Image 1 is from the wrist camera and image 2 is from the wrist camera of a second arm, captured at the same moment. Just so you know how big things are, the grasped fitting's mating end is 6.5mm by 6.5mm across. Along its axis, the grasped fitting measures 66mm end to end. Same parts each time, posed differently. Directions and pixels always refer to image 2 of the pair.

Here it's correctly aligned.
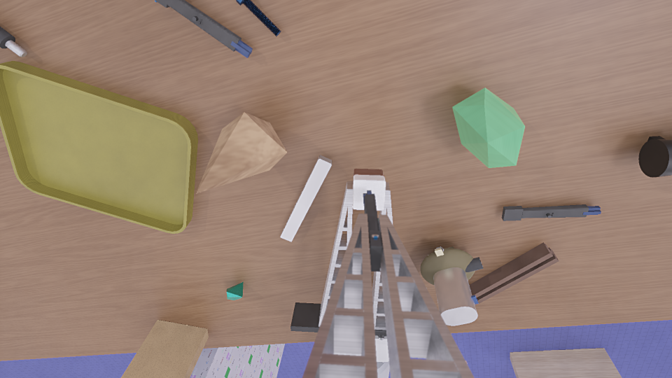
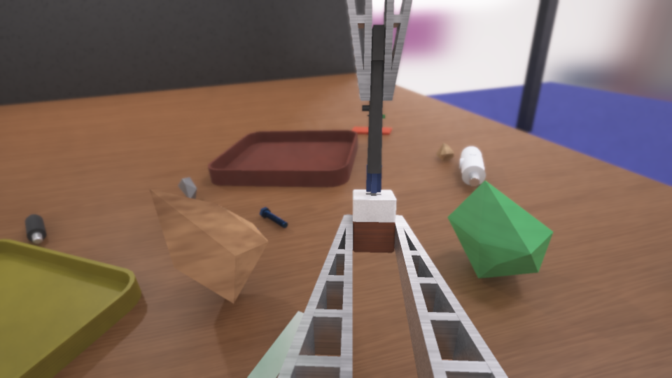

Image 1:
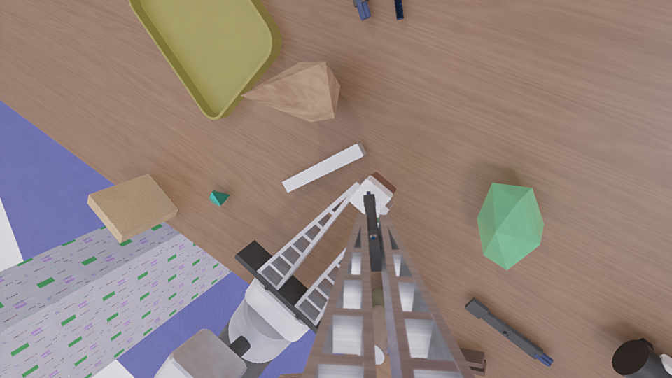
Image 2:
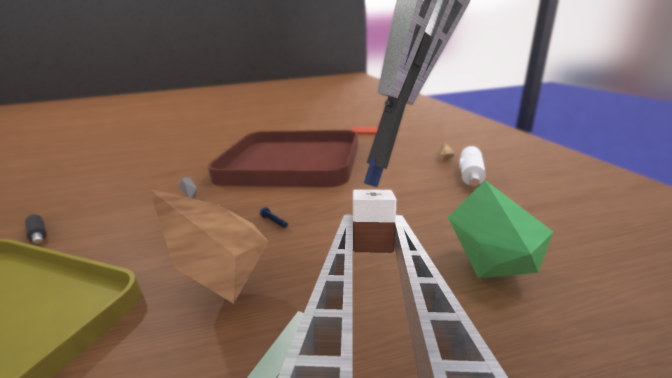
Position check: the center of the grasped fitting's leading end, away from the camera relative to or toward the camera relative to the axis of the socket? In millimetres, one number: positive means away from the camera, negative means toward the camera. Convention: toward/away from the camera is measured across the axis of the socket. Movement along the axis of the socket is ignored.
2.8
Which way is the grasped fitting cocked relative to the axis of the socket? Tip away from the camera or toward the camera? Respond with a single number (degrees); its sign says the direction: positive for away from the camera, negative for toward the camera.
-6
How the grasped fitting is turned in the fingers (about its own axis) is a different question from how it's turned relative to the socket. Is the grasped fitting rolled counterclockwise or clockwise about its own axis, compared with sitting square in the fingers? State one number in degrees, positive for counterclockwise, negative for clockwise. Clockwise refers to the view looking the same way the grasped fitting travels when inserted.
8
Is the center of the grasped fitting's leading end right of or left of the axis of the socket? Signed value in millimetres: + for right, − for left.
-1.4
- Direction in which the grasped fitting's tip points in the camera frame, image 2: [-0.28, 0.95, 0.13]
